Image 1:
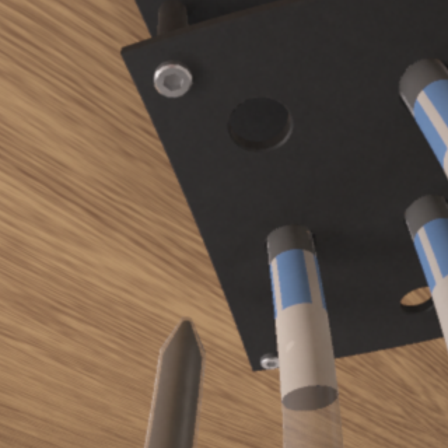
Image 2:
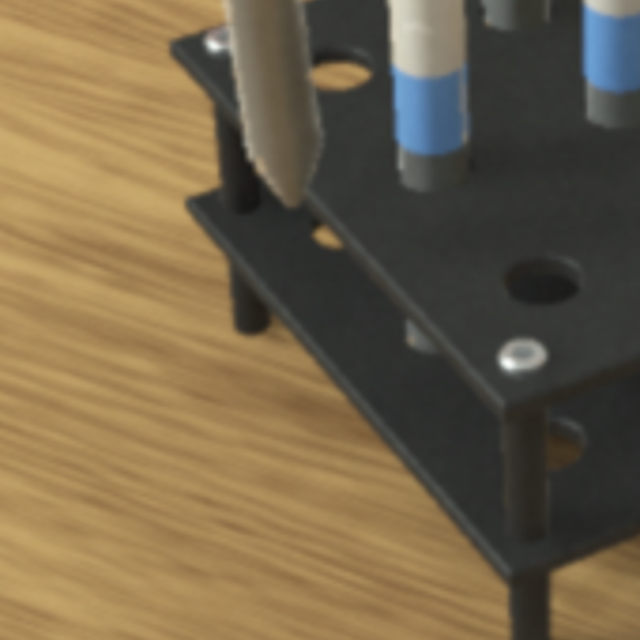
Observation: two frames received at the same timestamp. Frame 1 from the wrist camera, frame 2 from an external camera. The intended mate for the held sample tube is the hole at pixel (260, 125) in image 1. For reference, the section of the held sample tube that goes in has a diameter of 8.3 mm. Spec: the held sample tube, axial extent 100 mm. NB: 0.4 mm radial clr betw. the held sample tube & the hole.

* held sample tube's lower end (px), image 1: [186, 319]
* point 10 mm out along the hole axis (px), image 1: [269, 168]
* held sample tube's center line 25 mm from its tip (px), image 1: [171, 444]
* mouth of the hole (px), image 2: [336, 67]
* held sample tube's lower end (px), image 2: [294, 202]
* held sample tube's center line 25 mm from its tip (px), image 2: [265, 17]
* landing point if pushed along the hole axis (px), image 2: [298, 253]
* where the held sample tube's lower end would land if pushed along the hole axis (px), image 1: [187, 288]
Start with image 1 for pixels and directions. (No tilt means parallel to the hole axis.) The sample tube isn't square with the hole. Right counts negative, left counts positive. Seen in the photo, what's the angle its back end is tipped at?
3°
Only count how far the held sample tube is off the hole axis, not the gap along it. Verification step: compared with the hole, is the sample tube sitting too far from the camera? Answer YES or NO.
YES
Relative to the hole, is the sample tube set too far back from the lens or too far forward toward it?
Too far back from the lens, 36.5 mm.
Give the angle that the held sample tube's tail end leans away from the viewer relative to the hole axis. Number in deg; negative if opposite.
-1
